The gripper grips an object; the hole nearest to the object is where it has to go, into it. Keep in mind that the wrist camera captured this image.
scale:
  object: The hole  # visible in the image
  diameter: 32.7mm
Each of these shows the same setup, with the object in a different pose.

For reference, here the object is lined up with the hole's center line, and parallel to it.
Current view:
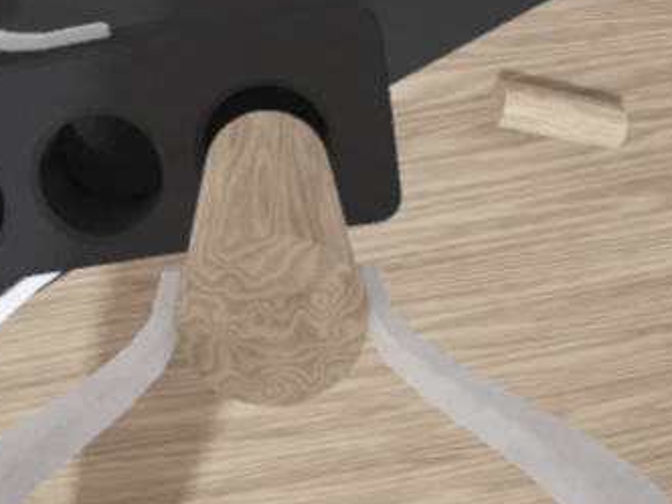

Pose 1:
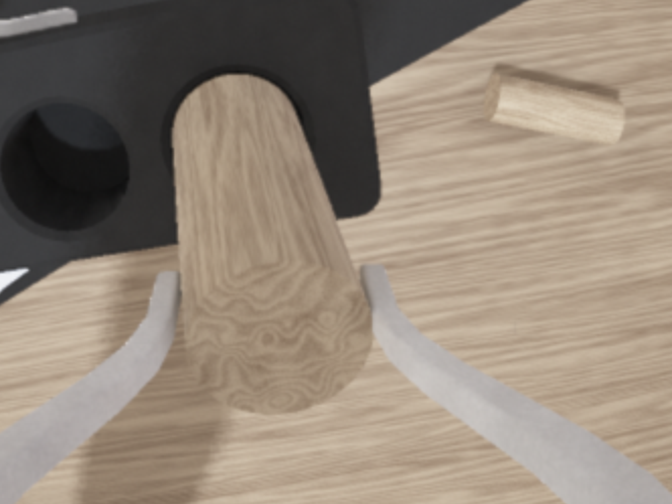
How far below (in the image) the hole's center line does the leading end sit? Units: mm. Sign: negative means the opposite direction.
-3.8
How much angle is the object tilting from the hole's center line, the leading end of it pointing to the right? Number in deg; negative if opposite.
-6
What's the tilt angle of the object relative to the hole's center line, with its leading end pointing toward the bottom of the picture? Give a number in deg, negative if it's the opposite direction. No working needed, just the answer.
-9
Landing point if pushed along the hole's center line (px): (236, 125)

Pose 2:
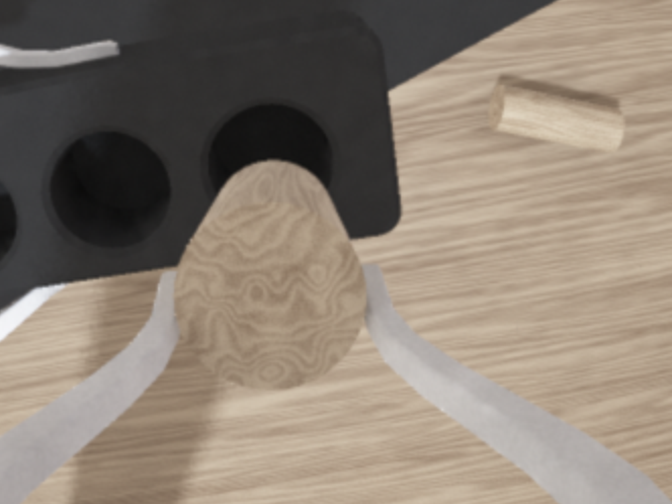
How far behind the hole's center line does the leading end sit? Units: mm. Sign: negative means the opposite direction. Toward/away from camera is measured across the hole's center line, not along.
5.8
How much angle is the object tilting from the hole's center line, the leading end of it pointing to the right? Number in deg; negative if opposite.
1
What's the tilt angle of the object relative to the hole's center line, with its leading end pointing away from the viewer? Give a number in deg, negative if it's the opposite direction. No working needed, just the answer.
12
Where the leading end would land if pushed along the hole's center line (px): (272, 188)

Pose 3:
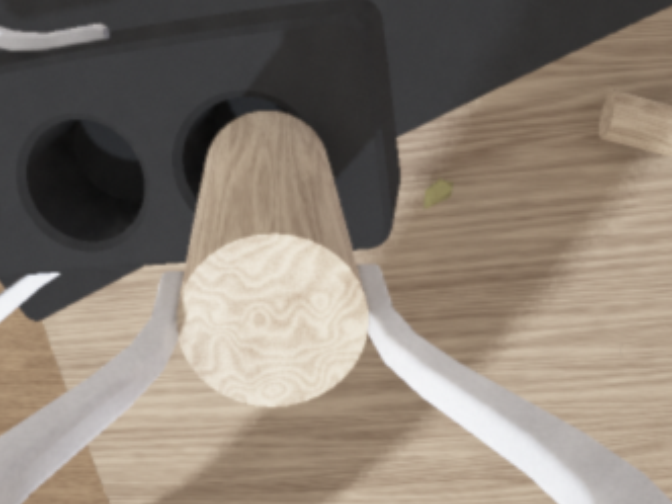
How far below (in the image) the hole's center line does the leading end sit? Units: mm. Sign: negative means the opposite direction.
-0.5
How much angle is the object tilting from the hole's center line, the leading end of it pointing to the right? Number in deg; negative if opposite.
-12
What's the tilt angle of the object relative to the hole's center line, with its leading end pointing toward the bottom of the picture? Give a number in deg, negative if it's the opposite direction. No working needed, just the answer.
1
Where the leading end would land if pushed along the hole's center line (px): (270, 165)

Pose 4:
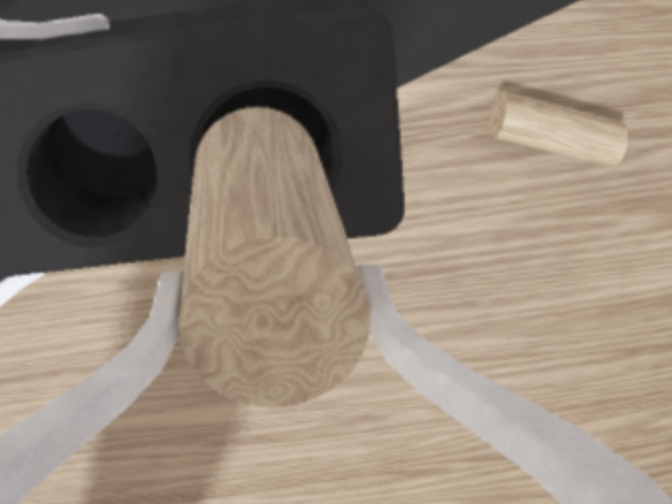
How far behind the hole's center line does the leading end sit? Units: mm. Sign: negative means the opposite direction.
0.6
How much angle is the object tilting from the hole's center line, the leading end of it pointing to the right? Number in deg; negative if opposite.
-2
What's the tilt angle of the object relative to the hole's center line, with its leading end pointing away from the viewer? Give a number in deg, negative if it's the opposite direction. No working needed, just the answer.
-1
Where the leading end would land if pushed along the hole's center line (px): (256, 158)

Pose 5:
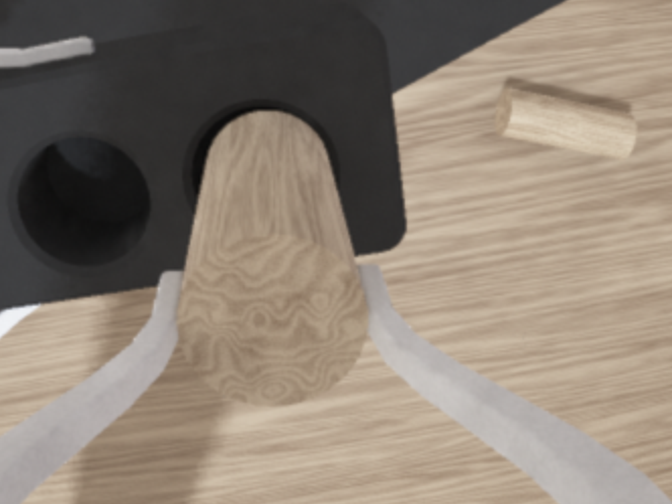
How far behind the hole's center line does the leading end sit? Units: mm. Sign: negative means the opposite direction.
-1.6
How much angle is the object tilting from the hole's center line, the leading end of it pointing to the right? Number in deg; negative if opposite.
0
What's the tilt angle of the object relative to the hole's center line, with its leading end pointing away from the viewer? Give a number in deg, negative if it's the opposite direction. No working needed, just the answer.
0
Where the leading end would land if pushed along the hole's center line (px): (267, 169)

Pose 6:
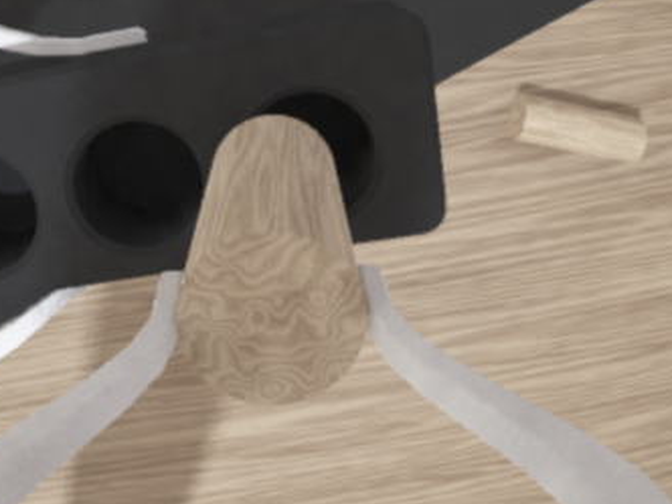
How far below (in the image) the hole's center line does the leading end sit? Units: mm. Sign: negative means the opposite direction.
0.6
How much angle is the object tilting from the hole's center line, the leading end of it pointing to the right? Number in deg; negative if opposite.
1
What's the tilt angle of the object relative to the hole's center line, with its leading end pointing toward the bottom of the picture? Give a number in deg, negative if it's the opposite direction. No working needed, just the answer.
0
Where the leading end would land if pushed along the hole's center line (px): (272, 162)

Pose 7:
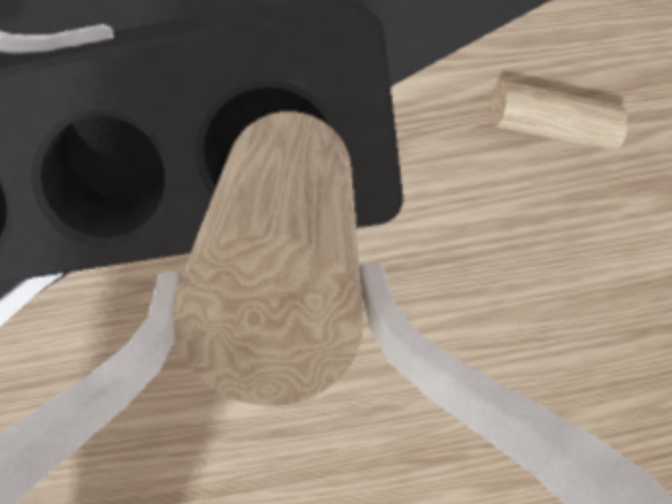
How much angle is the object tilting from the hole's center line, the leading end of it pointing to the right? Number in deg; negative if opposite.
4
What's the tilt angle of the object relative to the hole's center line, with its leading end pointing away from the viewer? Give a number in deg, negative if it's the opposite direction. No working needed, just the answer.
1
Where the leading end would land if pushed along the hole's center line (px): (286, 151)
